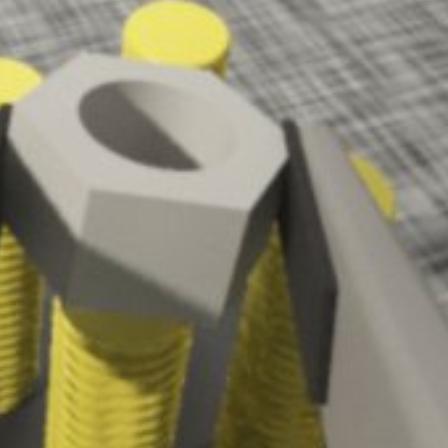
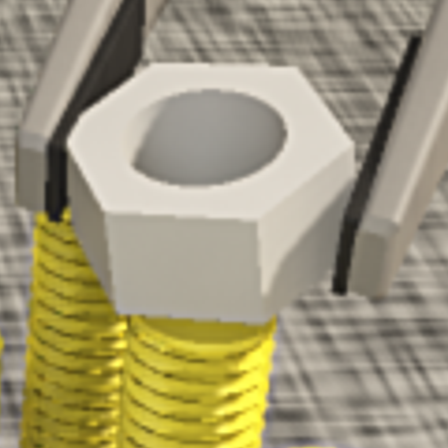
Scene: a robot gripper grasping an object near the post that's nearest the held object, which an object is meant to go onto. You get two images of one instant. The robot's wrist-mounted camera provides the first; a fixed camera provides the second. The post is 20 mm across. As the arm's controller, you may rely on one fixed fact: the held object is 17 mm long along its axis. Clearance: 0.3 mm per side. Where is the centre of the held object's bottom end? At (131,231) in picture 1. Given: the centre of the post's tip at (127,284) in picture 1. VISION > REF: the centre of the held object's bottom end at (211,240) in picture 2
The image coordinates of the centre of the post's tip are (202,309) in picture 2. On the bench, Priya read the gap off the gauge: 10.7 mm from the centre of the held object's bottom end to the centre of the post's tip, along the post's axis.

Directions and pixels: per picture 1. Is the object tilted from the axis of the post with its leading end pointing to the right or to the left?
left
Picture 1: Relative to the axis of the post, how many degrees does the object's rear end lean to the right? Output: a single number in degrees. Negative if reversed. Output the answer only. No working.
5
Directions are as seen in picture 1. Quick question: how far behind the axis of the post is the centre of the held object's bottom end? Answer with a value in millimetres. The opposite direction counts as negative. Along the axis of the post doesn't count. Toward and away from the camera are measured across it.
0.1
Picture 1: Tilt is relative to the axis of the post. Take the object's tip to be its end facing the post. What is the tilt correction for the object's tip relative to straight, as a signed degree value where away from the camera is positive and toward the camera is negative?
+13°
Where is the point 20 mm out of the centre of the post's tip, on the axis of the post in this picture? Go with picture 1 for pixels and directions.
(139,183)
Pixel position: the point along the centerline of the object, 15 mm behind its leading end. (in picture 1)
(154,135)
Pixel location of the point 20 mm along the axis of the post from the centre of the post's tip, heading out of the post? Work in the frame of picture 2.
(217,176)
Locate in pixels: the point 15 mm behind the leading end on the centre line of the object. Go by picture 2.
(204,149)
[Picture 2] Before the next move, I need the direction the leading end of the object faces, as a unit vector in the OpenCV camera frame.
[0.19, 0.78, 0.60]
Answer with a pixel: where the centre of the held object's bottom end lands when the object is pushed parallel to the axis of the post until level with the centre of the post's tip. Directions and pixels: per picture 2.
(203,310)
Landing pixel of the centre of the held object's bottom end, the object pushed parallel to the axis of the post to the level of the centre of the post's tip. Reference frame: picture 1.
(125,284)
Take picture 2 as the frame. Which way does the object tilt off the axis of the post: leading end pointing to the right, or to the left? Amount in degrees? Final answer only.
right, 9 degrees
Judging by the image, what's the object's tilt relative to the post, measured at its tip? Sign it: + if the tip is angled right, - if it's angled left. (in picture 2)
9°
